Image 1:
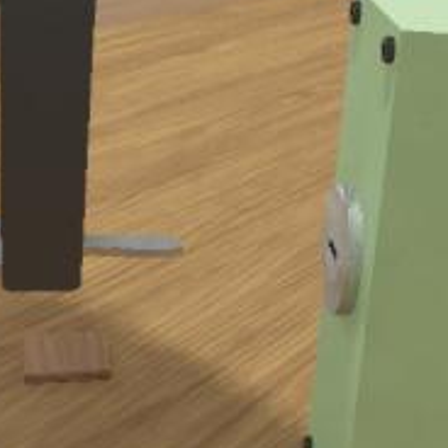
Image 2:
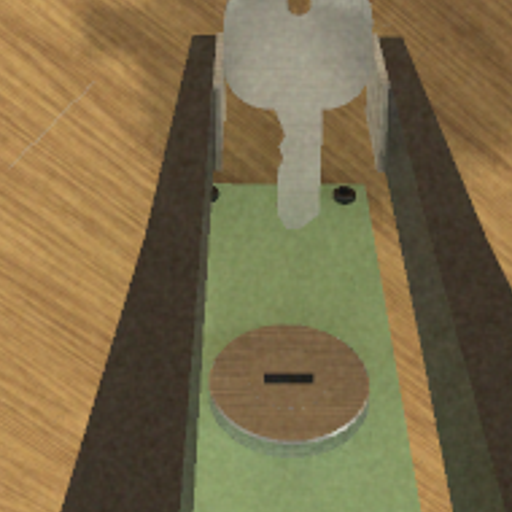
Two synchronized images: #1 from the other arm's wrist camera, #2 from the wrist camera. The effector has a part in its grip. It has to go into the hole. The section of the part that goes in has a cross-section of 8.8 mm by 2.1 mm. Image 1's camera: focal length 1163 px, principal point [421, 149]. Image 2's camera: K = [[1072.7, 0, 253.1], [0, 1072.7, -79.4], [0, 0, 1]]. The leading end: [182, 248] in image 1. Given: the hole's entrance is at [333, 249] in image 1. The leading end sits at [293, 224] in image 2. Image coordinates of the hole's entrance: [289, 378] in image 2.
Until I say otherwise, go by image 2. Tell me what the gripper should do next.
It's lined up and straight, so slide it straight in.
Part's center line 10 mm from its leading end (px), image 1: [134, 247]
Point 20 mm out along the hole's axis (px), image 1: [244, 248]
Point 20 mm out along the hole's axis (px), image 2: [291, 289]
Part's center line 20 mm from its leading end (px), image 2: [295, 124]
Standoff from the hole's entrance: 33.7 mm
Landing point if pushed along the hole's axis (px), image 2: [289, 377]
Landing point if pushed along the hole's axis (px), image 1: [333, 249]
